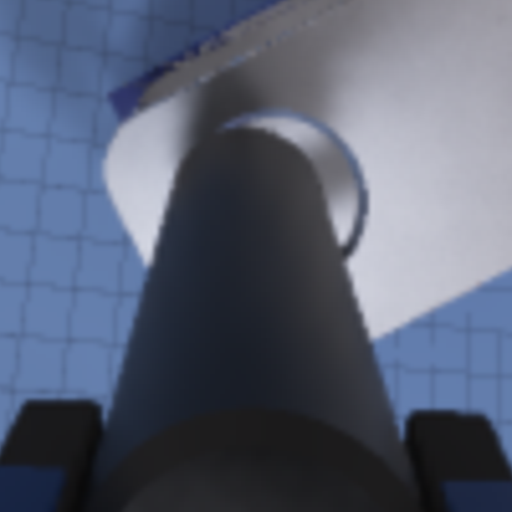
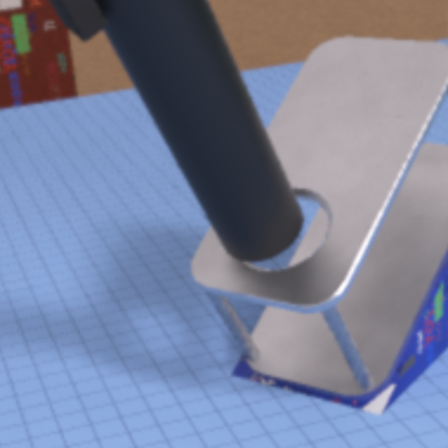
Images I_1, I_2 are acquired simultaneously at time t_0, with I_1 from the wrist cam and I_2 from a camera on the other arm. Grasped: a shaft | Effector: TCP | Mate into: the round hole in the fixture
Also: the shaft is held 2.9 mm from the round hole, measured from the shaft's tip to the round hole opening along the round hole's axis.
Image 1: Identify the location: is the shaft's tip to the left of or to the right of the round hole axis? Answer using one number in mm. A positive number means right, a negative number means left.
-5.3
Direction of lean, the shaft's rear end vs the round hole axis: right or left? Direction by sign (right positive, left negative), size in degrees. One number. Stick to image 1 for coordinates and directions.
1
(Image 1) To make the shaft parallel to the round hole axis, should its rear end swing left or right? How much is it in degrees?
left, 1 degree
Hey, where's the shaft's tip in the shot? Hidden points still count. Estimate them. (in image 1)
(246, 200)
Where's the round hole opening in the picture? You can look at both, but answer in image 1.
(275, 202)
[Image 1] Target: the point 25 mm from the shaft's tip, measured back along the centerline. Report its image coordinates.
(246, 238)
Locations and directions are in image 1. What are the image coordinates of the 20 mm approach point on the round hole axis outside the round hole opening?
(277, 231)
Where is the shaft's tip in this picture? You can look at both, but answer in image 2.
(264, 231)
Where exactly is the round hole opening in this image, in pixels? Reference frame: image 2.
(281, 228)
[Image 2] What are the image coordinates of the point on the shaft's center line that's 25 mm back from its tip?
(237, 178)
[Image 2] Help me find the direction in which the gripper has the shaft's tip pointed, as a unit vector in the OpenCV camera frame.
[0.35, 0.54, 0.76]
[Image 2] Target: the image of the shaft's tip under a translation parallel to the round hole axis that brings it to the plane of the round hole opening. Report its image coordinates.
(267, 237)
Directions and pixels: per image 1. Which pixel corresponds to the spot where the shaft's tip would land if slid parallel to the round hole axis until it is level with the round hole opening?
(246, 197)
